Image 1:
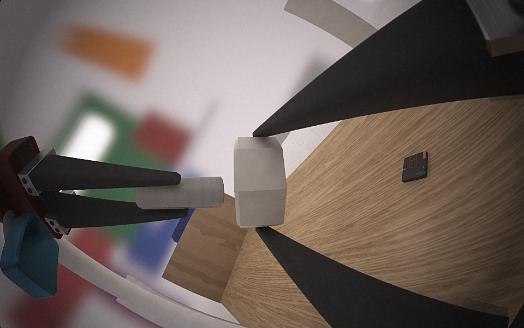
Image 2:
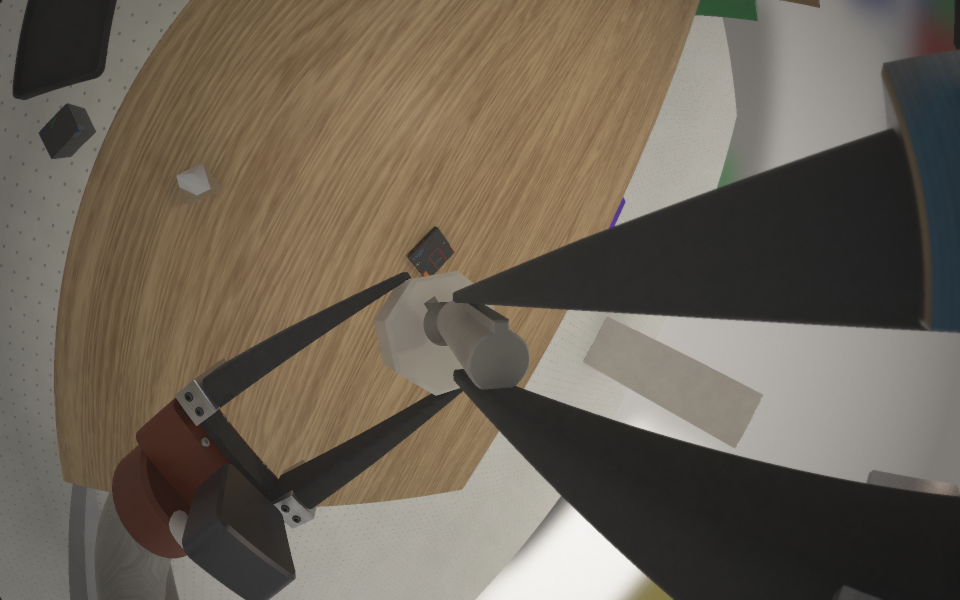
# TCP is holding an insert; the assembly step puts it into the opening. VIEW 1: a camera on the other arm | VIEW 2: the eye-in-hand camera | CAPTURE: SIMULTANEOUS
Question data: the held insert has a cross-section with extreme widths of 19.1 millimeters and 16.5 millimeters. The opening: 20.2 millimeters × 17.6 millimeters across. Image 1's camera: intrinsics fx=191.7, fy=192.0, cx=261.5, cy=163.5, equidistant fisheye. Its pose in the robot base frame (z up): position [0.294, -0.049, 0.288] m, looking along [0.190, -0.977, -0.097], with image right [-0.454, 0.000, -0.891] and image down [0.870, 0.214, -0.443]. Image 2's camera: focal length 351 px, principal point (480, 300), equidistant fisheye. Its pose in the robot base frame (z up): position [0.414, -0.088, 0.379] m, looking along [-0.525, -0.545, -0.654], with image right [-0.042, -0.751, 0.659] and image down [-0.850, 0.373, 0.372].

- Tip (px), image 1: (221, 190)
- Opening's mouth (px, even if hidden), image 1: (236, 190)
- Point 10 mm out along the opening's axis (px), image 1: (218, 191)
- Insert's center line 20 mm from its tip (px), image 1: (187, 191)
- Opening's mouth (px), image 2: (444, 324)
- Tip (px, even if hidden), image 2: (458, 320)
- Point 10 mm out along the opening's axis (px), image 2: (455, 325)
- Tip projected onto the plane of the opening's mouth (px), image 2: (449, 320)
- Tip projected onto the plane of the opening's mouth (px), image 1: (236, 190)
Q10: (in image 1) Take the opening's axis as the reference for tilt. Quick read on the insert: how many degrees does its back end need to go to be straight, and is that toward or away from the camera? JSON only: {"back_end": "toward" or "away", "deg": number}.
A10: {"back_end": "away", "deg": 16}
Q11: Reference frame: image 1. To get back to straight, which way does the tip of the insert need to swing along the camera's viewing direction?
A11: Toward the camera
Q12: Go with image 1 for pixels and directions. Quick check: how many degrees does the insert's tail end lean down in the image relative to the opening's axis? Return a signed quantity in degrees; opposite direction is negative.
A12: 1
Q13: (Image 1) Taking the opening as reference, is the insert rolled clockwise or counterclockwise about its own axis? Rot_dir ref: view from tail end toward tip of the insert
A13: Clockwise
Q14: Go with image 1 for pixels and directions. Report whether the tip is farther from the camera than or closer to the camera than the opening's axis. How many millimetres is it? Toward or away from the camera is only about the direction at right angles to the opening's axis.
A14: 2.5 mm farther
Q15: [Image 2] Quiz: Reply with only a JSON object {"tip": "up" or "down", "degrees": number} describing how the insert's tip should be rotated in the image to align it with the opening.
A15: {"tip": "down", "degrees": 12}
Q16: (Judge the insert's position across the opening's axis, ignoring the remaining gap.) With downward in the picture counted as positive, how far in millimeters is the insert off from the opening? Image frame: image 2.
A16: -1.7 mm
